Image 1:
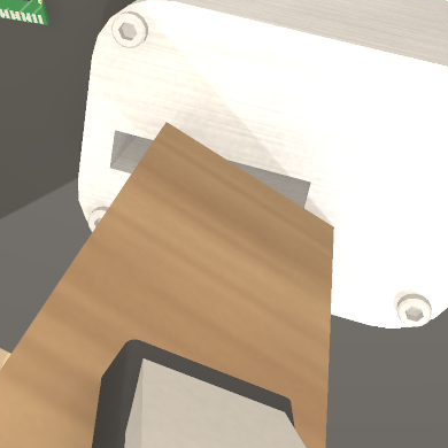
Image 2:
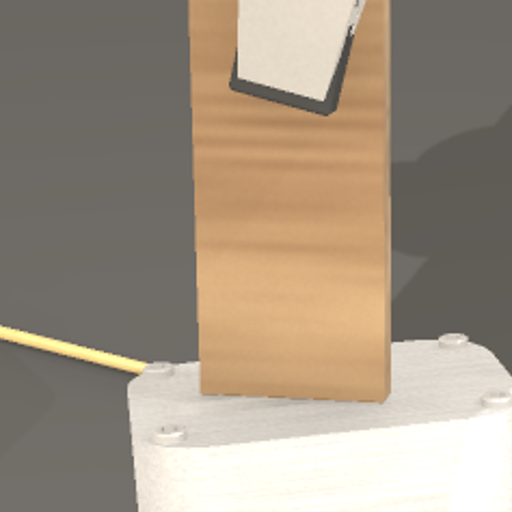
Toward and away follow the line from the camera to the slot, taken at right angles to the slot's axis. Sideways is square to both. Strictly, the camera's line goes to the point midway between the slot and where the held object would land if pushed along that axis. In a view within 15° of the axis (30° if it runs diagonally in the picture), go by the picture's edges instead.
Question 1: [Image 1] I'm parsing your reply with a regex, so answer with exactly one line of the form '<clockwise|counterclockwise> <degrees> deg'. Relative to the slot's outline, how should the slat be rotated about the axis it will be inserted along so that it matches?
counterclockwise 21 deg

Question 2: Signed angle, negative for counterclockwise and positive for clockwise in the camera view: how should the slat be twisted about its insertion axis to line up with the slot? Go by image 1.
-21°

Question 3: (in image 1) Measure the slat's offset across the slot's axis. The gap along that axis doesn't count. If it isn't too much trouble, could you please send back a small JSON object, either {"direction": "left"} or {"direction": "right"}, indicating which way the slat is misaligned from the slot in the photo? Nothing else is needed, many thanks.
{"direction": "right"}

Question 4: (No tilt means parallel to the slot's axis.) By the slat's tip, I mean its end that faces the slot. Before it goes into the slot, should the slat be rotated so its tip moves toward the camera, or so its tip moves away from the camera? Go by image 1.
It should be rotated so its tip moves toward the camera.

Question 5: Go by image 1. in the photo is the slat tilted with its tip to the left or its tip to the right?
left
